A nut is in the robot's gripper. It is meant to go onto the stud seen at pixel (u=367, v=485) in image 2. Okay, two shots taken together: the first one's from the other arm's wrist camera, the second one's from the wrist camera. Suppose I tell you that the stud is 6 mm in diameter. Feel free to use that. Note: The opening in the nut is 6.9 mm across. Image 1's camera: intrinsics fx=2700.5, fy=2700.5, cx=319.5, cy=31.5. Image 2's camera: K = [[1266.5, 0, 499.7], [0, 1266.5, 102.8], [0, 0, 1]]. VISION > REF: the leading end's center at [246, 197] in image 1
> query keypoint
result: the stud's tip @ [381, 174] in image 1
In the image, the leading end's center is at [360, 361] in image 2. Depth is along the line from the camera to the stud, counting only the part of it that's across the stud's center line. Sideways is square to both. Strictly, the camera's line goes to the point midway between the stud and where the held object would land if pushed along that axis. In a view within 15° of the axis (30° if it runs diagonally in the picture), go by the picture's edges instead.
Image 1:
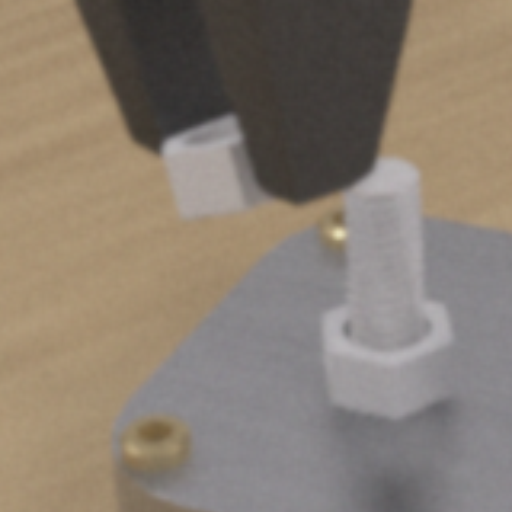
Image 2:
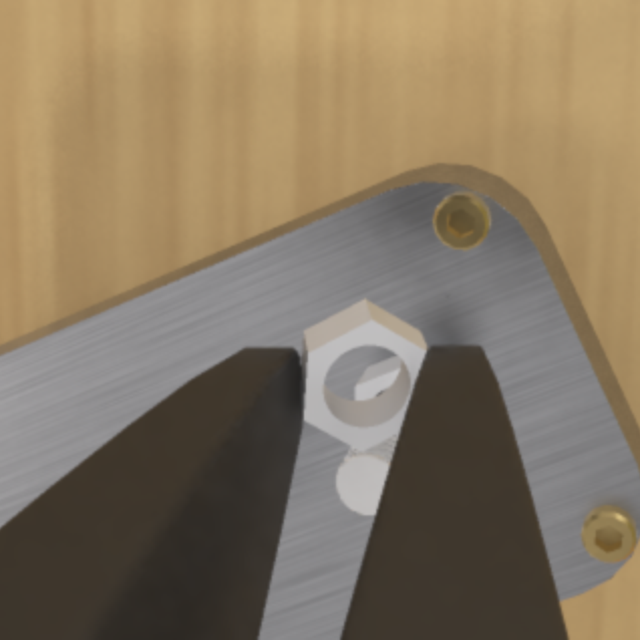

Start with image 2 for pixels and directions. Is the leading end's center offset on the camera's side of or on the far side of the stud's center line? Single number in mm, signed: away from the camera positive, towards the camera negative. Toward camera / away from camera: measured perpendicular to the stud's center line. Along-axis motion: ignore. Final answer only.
-11.2

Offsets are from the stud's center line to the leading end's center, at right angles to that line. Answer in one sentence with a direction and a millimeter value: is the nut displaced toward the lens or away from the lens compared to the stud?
It is displaced 11.2 mm toward the lens.

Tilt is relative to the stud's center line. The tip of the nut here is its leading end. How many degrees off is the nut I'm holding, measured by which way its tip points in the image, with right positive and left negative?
-18°

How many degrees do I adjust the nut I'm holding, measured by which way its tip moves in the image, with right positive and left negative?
18°
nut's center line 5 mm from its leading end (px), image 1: [228, 132]
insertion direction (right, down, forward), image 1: [0.04, 0.90, 0.43]
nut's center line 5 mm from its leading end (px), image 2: [367, 386]
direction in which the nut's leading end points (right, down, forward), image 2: [-0.22, -0.19, 0.96]
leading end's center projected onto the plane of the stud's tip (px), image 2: [368, 348]
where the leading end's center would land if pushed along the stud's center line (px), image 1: [248, 231]

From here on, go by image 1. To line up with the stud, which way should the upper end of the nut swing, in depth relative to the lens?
Toward the lens

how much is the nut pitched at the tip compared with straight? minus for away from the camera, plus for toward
+17°
